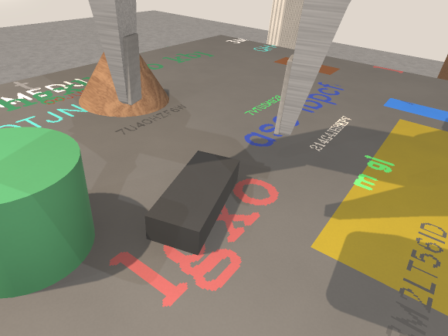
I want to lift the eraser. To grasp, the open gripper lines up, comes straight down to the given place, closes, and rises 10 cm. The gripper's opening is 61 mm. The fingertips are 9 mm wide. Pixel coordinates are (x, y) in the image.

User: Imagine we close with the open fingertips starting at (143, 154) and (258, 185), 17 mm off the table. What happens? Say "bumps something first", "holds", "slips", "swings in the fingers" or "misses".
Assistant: misses
